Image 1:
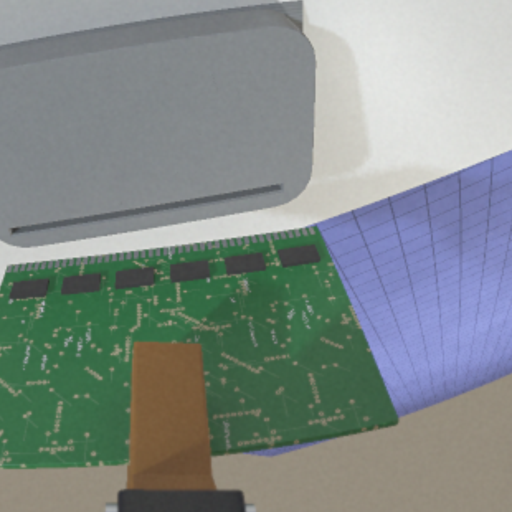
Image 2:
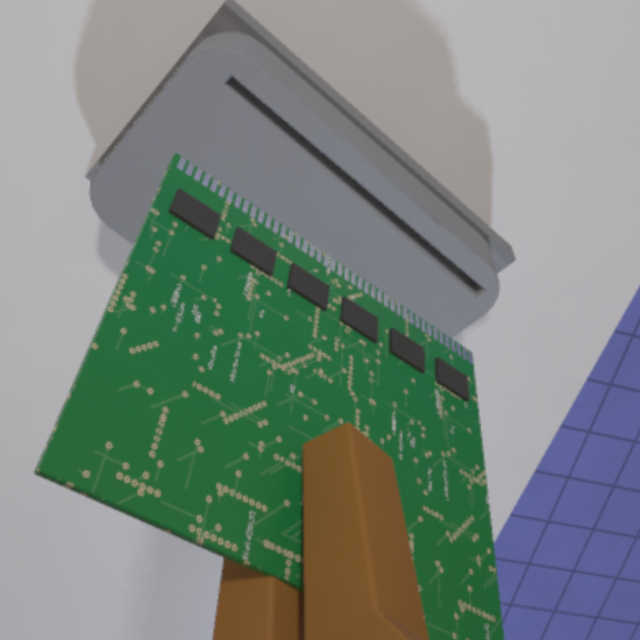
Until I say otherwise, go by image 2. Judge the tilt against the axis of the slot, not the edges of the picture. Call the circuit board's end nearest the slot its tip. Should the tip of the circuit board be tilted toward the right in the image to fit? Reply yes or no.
no
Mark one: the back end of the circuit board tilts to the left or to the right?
left
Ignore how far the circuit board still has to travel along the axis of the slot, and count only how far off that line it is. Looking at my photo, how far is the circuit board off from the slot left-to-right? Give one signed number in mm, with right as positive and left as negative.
-5.6 mm
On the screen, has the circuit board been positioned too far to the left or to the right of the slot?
It has been positioned too far to the left.
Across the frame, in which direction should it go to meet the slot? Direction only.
right
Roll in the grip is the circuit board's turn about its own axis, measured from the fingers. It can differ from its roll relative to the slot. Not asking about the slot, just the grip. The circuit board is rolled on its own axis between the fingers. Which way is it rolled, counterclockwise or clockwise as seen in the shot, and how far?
Counterclockwise, 12°
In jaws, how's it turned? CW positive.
-12°
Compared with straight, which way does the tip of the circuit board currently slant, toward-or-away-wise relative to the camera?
Toward the camera
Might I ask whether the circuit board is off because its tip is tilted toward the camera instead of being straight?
Yes
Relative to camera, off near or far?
Far
